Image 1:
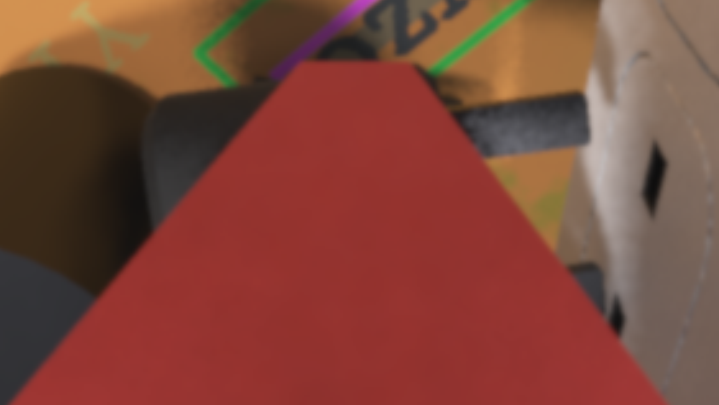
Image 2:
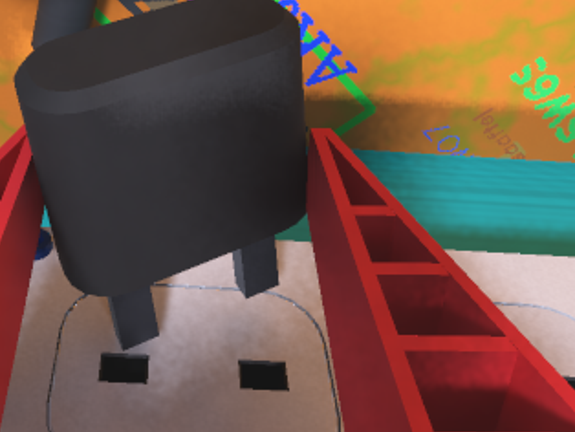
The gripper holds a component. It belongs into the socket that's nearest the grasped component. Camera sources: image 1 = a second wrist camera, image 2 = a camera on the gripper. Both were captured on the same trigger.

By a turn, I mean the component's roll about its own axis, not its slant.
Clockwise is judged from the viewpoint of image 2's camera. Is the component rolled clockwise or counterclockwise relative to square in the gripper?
counterclockwise
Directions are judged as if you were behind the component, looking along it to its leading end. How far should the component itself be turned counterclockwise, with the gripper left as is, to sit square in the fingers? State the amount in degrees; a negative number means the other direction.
-23
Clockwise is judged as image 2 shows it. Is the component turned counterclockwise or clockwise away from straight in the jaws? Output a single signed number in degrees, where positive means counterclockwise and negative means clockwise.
23
